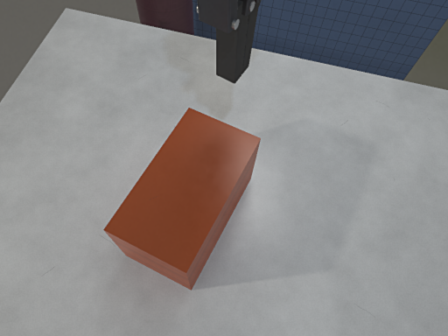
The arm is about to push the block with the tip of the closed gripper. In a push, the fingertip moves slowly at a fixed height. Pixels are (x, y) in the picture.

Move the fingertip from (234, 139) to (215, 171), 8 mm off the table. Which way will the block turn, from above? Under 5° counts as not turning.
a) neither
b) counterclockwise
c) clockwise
a
